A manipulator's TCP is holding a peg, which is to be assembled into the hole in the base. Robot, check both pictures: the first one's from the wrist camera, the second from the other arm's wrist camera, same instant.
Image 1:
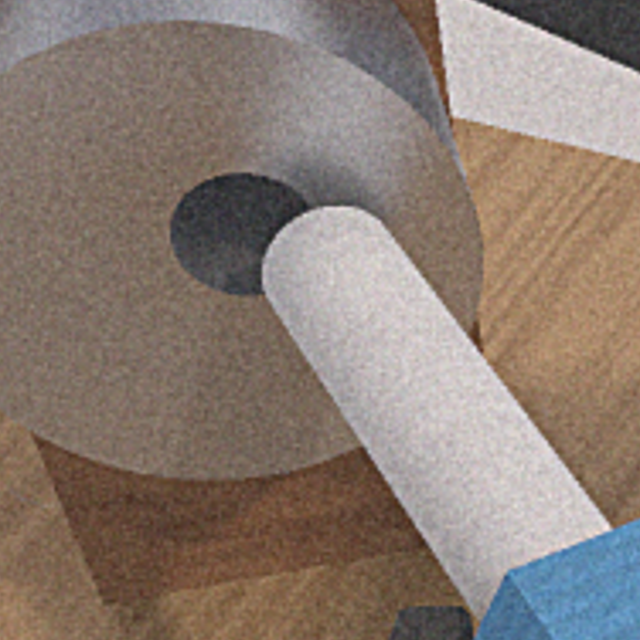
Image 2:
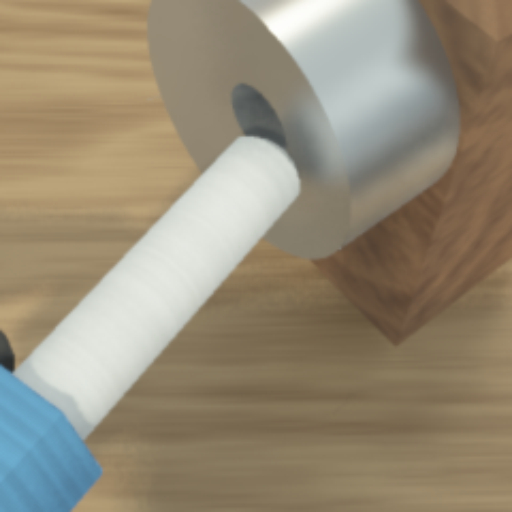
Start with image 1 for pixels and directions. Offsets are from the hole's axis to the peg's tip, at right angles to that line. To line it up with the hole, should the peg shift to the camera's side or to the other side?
the camera's side
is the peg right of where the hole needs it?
yes
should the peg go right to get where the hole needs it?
no
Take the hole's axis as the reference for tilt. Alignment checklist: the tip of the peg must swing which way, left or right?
right
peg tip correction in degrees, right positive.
15
